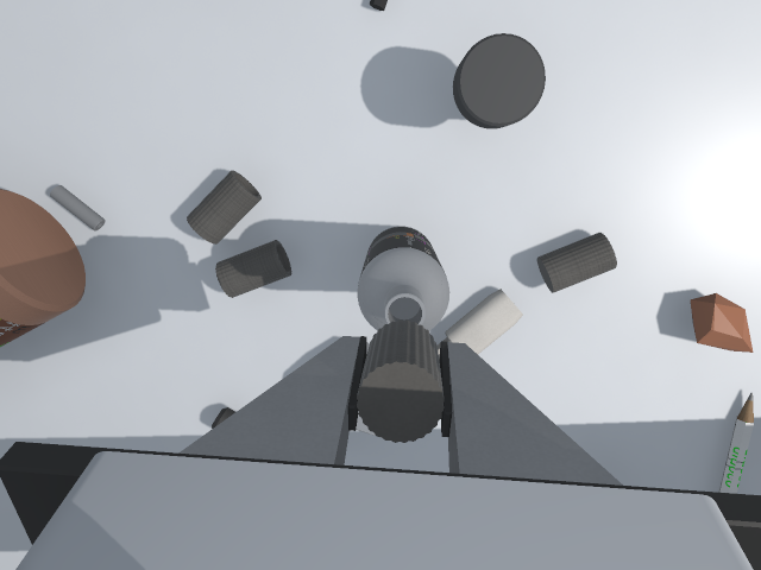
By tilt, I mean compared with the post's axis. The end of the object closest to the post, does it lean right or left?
It leans right.
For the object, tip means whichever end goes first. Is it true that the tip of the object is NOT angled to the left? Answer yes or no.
yes
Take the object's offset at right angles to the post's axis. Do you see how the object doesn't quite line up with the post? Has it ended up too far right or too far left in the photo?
It's ended up too far left.
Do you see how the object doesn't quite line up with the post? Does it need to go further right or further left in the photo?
It needs to go further right.
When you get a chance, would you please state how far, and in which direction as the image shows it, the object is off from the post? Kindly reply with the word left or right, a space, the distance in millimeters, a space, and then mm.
left 1.3 mm
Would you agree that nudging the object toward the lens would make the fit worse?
No
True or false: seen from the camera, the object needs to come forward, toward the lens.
True
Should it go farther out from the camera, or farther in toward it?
Farther in toward the camera, 3.1 mm.
